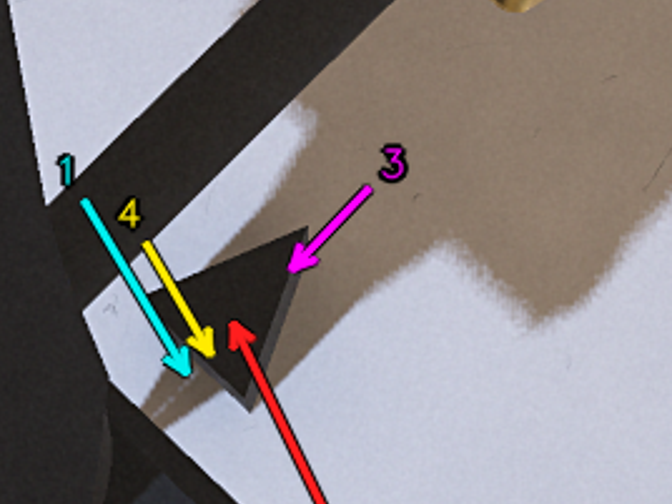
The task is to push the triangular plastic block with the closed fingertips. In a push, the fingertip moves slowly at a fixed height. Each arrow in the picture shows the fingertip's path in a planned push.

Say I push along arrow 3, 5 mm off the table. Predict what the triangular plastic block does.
It slides along with almost no turn.
